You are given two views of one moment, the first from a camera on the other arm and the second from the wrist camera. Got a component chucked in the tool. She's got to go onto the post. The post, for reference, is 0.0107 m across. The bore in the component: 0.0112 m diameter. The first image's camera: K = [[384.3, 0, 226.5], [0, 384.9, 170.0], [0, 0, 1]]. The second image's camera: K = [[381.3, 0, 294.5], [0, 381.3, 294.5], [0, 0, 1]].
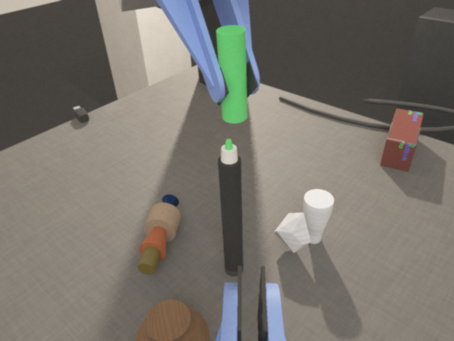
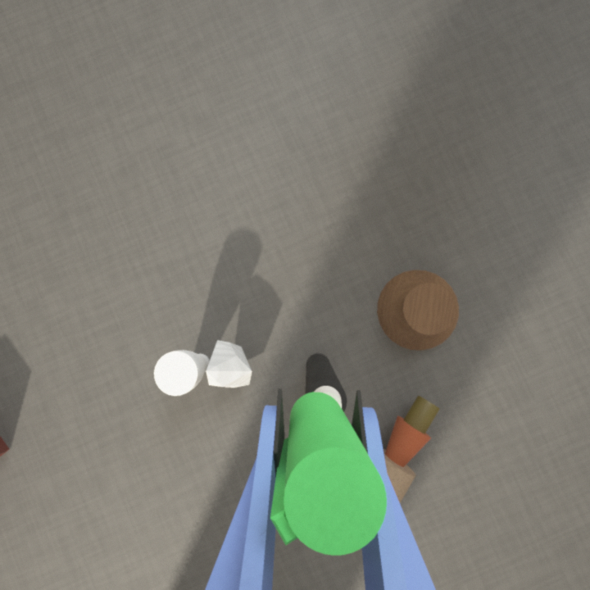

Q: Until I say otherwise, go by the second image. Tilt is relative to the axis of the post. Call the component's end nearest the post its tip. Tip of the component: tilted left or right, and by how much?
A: Left by 1.7°

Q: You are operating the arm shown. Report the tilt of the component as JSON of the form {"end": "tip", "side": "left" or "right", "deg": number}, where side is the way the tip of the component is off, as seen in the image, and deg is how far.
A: {"end": "tip", "side": "left", "deg": 1.7}

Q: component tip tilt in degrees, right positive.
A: -1.7

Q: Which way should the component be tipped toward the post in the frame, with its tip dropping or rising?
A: rising

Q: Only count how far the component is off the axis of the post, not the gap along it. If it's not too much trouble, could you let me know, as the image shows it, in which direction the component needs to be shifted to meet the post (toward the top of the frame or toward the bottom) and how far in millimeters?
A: Toward the bottom of the frame, 1.5 mm

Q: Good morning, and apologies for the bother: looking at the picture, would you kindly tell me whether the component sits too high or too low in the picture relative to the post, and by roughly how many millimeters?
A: Too high, by 1.5 mm

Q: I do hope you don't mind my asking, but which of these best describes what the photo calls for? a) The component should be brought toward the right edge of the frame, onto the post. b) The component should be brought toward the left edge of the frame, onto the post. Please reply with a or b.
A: a

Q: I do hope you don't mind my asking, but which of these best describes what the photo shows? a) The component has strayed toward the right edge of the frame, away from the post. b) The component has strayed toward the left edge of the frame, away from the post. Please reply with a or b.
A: b

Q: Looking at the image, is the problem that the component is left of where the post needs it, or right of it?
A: It's left of it.
